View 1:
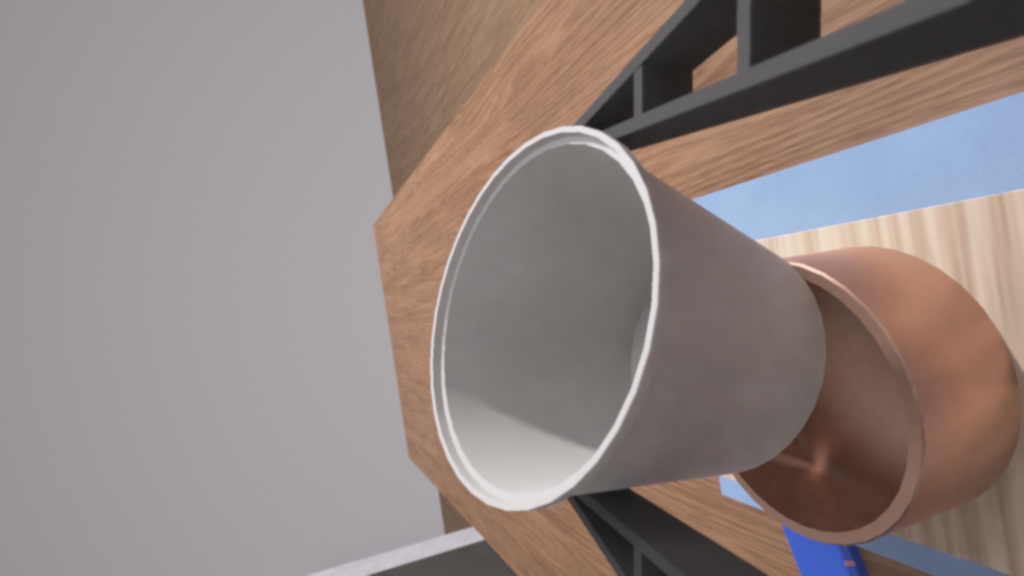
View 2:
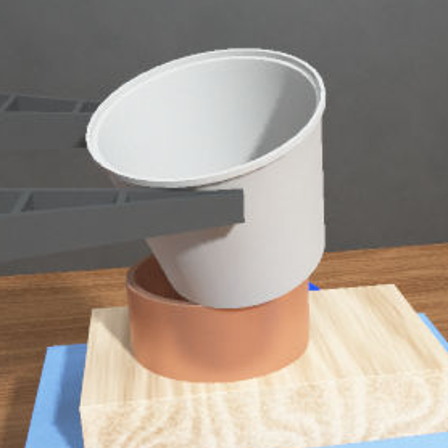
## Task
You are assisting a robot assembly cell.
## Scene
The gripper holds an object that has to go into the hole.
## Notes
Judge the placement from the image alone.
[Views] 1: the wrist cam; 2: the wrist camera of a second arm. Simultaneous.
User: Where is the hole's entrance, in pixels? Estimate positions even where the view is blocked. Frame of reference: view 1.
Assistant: [783, 399]
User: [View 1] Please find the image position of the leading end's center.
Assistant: [713, 354]
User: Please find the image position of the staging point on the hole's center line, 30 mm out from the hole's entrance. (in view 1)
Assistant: [670, 429]
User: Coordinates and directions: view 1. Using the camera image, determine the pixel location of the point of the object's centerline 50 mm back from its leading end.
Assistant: [535, 313]
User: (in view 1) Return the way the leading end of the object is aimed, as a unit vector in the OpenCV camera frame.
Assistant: [0.83, 0.21, 0.52]
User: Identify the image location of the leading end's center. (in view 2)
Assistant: [245, 251]
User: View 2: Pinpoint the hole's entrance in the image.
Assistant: [218, 269]
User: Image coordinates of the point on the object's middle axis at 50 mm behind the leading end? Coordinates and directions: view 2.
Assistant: [208, 120]
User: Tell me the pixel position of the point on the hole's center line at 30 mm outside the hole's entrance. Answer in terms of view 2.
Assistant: [213, 184]
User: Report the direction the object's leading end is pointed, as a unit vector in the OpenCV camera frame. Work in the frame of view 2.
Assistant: [0.15, 0.73, 0.66]
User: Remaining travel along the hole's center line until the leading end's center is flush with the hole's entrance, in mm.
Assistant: 10.3 mm
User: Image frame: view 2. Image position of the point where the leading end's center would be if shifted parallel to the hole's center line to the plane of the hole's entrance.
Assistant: [246, 280]
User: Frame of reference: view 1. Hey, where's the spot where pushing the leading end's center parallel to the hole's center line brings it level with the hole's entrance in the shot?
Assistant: [748, 346]
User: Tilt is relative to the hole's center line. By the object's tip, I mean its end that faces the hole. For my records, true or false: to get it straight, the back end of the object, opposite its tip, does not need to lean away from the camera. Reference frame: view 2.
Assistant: False
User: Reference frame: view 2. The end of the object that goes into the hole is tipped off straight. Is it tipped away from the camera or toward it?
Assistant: away
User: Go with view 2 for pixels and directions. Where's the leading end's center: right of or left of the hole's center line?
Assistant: Right
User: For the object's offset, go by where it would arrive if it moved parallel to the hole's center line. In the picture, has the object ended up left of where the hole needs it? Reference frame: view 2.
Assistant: No
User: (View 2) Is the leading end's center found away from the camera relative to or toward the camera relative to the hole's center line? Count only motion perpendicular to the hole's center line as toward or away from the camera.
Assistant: Toward
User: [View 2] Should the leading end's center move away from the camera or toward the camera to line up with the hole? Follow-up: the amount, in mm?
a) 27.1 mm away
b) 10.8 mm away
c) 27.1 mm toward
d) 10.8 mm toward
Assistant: b
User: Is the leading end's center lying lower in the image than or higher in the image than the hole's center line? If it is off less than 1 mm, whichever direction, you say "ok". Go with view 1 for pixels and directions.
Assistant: Higher
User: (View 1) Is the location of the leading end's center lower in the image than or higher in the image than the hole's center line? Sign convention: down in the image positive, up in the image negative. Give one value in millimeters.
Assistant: -13.2
